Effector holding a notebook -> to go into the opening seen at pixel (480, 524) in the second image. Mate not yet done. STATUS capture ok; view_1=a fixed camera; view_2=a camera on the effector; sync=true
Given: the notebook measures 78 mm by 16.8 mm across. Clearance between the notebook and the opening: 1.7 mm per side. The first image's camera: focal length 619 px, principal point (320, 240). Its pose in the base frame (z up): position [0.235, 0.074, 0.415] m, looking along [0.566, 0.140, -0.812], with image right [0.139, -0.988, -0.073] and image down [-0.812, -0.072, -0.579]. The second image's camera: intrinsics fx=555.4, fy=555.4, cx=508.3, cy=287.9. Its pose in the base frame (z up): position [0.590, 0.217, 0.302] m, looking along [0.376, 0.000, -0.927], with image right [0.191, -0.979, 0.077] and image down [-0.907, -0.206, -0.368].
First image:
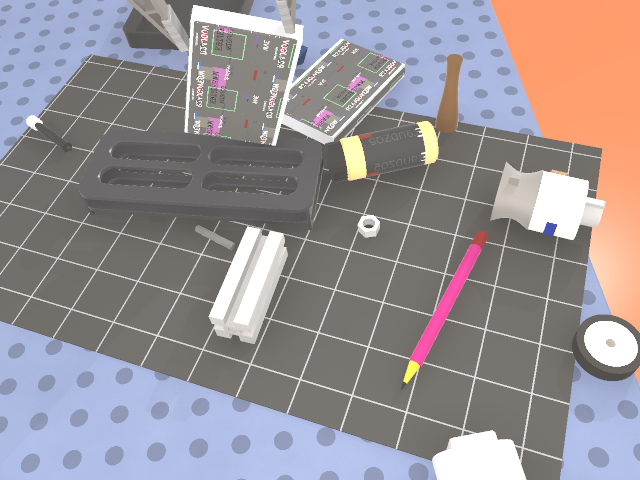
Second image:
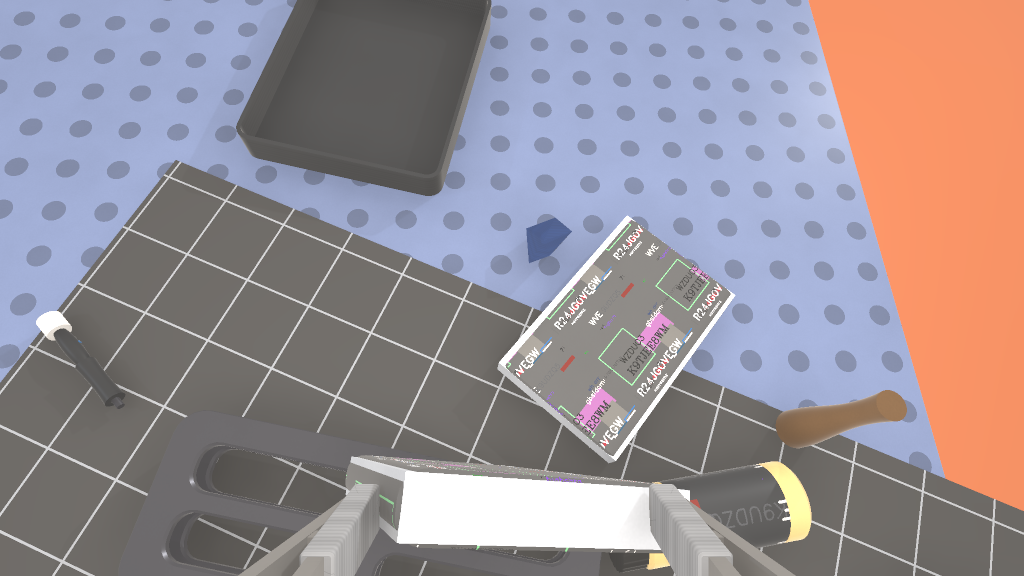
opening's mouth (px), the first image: (255, 156)
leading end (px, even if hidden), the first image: (230, 132)
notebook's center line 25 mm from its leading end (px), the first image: (233, 112)
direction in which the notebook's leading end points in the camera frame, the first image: [-0.22, 0.49, 0.84]
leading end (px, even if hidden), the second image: (437, 480)
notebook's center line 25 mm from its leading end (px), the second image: (453, 485)
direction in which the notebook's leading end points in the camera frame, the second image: [-0.36, 0.25, 0.90]
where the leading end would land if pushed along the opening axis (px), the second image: (439, 482)
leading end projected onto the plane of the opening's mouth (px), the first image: (233, 143)
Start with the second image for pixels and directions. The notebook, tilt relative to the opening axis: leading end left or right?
left
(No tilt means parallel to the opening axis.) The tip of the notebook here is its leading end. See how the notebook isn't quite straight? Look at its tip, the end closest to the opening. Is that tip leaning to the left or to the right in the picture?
Left
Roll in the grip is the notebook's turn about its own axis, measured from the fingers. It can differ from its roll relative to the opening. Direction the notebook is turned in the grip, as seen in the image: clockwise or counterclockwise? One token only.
clockwise
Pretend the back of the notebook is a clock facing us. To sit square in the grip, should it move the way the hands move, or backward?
It should move backward, 5°.
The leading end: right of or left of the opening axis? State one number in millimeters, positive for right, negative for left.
-19.4
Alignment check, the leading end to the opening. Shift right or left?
right
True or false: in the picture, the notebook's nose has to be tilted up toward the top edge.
False
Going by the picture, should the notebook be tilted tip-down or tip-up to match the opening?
tip-down
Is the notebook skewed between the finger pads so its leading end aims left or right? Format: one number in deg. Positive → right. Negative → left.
-21
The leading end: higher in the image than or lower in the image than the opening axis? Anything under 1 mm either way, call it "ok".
higher
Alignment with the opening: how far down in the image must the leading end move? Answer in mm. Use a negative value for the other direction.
17.6
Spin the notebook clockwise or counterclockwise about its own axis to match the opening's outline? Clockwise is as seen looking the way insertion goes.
clockwise
